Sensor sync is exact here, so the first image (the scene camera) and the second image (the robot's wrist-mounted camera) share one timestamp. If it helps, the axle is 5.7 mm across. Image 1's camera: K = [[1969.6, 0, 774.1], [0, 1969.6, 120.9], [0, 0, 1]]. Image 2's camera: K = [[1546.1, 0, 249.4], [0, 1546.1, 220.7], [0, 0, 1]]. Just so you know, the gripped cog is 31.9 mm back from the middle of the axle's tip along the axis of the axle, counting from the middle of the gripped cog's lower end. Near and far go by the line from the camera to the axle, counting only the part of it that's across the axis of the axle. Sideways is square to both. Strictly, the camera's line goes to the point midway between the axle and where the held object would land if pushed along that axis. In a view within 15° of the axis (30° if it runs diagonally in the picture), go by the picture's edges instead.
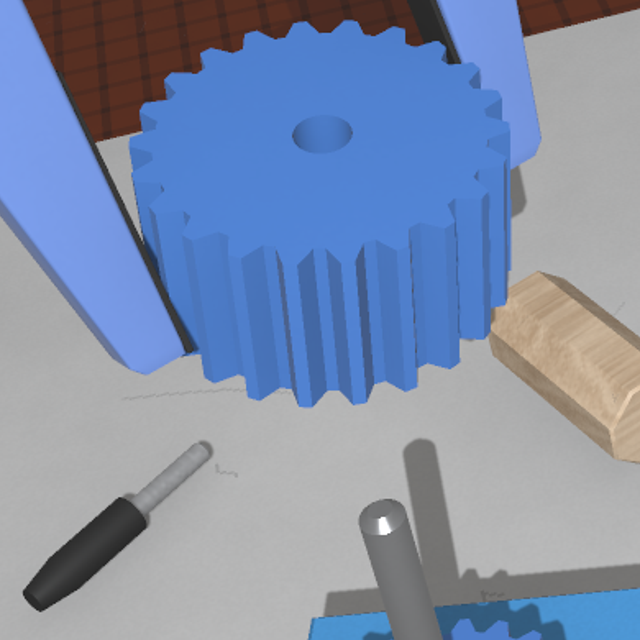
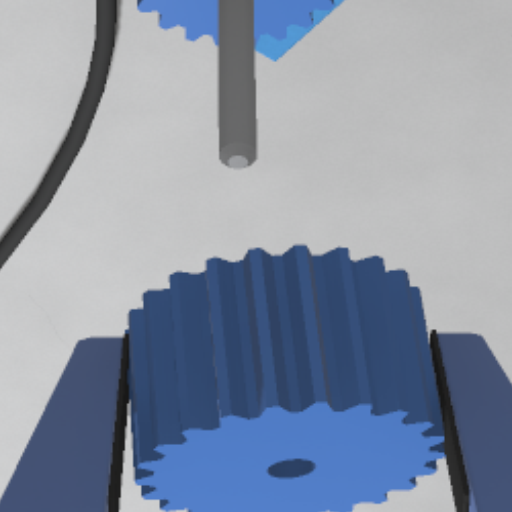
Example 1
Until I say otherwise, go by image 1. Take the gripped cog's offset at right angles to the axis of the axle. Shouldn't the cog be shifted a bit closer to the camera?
Yes
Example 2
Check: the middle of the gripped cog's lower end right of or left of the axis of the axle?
Right
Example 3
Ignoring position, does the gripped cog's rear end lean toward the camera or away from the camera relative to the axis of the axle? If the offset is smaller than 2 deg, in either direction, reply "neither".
Toward
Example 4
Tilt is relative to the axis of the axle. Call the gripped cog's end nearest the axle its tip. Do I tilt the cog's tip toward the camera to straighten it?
Yes.
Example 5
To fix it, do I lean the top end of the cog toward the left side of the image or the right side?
Left side
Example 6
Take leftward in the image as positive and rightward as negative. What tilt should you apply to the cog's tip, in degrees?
-7.5°
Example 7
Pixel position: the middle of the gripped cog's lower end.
[335, 274]
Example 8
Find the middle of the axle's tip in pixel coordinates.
[379, 509]
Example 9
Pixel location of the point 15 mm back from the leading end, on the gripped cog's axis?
[326, 176]
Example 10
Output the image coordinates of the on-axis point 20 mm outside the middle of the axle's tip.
[344, 389]
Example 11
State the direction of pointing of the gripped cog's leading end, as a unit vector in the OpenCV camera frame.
[-0.08, 0.76, 0.65]
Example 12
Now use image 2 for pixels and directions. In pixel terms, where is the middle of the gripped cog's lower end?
[274, 320]
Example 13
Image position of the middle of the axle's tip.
[238, 162]
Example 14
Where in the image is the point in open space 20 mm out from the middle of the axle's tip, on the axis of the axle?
[239, 269]
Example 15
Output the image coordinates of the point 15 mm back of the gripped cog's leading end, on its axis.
[286, 424]
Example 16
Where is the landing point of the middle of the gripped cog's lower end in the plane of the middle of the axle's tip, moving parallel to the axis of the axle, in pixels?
[268, 142]
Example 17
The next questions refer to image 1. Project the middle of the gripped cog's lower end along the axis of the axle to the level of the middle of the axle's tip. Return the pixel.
[391, 470]
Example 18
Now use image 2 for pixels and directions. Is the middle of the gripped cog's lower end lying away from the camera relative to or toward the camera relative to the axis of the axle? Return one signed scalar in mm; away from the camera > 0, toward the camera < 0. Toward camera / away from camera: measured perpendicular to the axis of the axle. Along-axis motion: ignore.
-4.2
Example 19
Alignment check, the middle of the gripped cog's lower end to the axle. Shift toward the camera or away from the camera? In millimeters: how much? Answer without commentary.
4.2 mm away
